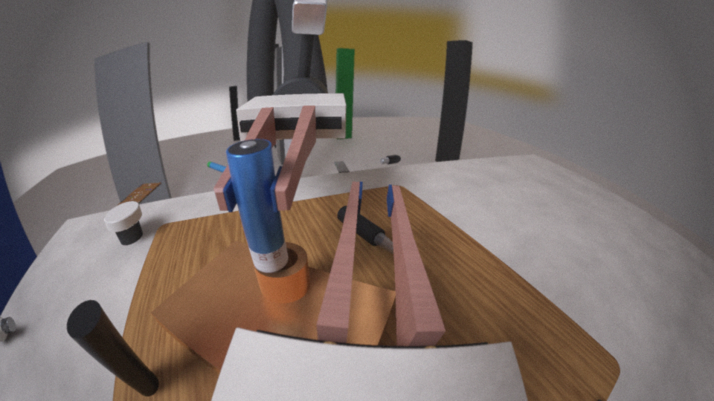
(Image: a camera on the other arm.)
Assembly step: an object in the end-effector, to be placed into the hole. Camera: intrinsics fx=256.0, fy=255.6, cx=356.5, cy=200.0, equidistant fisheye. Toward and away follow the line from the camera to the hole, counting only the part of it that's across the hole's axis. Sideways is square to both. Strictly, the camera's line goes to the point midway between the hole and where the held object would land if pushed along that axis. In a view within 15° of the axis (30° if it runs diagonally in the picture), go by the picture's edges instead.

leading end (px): (270, 259)
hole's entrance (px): (280, 258)
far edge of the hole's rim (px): (277, 247)
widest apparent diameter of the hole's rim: 35 px
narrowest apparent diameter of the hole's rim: 23 px
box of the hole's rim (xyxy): [262, 247, 297, 270]
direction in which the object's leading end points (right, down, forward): [-0.04, 0.84, 0.54]
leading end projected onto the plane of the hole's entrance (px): (271, 264)
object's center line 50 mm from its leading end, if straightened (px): (257, 181)
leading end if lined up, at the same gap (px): (279, 253)
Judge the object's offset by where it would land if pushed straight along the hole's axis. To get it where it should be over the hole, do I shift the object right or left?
right
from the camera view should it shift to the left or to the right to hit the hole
to the right
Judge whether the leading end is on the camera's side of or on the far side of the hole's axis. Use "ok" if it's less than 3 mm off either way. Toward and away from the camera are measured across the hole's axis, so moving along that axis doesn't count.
camera's side
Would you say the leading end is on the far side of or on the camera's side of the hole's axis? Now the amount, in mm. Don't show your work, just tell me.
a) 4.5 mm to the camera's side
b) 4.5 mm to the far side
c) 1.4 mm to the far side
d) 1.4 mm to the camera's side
a
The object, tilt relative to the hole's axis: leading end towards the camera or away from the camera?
away
